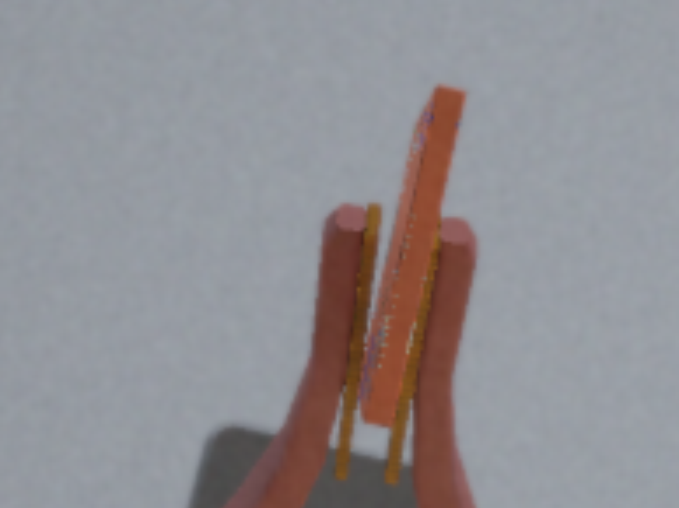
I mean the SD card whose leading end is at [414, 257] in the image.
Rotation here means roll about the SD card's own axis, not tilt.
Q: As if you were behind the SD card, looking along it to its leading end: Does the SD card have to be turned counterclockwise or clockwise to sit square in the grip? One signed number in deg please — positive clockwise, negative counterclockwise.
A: 6

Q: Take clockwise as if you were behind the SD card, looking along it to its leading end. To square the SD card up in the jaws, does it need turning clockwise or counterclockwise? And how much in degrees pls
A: 6° clockwise

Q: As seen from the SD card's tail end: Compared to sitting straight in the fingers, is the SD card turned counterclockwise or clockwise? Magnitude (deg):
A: 6° counterclockwise

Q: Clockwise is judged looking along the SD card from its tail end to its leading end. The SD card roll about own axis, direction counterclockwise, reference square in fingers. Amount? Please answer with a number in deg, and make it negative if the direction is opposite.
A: 6
